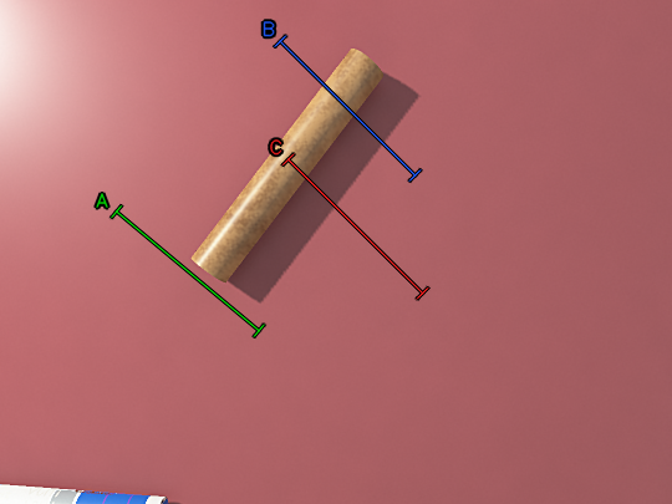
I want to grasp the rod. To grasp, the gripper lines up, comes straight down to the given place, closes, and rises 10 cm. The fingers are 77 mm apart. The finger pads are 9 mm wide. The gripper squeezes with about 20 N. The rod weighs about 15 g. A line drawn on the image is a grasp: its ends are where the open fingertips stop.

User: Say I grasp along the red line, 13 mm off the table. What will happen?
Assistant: A finger hits the rod on the way in.
